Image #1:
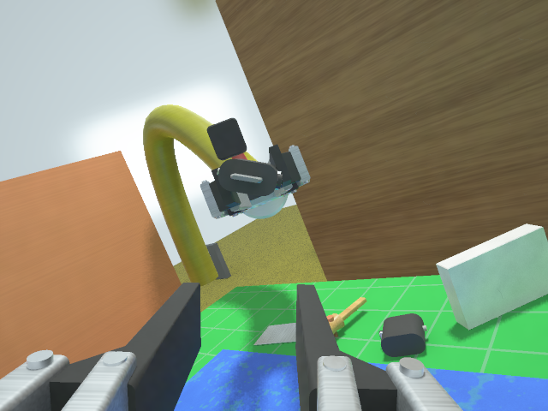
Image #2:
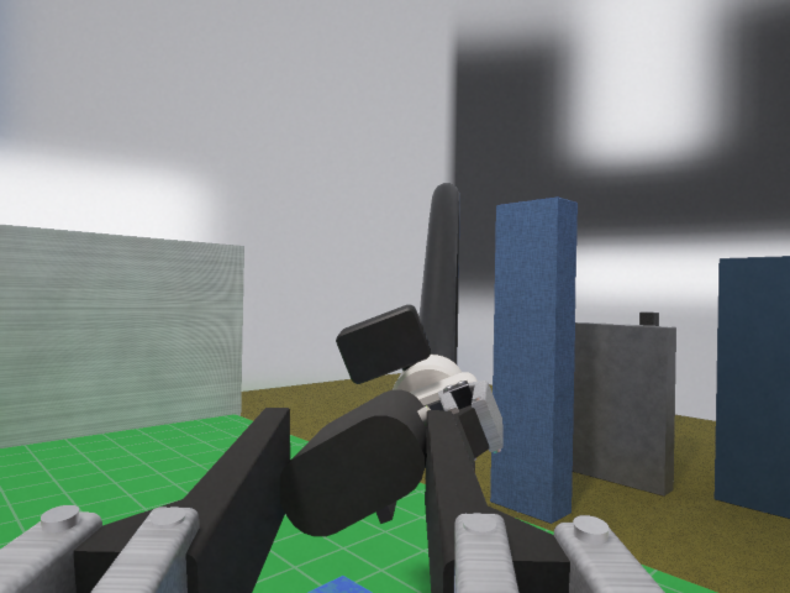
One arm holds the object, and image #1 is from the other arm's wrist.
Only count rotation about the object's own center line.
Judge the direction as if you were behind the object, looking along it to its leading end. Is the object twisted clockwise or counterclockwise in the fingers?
counterclockwise

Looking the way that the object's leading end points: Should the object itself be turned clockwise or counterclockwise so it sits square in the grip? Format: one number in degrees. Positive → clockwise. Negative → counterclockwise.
31

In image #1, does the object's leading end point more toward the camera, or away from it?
toward

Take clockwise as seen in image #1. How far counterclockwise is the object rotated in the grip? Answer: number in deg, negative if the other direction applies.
-31
